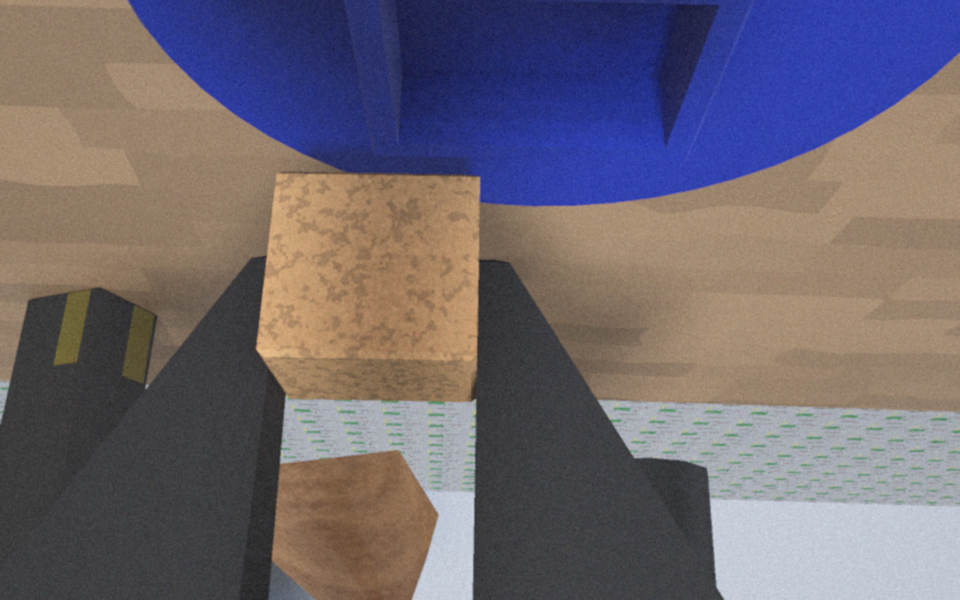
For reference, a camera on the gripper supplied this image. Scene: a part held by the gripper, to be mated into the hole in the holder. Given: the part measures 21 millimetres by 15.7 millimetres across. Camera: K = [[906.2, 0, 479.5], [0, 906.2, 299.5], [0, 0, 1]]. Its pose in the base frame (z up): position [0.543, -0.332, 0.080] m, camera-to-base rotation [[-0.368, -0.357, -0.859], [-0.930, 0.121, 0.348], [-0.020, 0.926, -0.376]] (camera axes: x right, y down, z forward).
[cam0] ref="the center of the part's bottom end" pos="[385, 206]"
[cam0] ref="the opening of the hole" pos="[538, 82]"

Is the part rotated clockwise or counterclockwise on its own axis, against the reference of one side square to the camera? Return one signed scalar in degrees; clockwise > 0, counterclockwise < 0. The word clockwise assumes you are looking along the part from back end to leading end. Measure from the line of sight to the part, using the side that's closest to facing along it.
-7
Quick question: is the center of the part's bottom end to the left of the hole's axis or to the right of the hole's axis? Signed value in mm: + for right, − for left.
-14.6
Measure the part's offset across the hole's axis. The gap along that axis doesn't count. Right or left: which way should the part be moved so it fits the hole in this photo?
right
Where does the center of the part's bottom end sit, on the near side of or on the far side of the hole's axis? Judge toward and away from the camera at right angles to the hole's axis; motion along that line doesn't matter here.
Far side
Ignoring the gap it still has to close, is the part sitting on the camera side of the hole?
No
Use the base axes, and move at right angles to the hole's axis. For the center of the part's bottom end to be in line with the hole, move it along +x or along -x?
+x
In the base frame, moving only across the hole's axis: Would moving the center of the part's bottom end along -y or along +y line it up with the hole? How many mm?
-y, 23.2 mm
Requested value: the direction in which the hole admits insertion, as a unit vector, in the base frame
[0.00, 0.00, -1.00]
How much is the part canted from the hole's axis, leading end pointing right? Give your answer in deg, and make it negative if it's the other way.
0
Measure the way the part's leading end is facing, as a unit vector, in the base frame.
[0.00, 0.01, -1.00]
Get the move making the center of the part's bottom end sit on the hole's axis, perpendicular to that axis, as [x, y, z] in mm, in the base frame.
[15.8, -23.2, 0.0]
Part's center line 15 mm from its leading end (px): [377, 332]
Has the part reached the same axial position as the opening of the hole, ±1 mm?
Yes
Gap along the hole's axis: 0.2 mm
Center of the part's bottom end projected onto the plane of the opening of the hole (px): [385, 204]
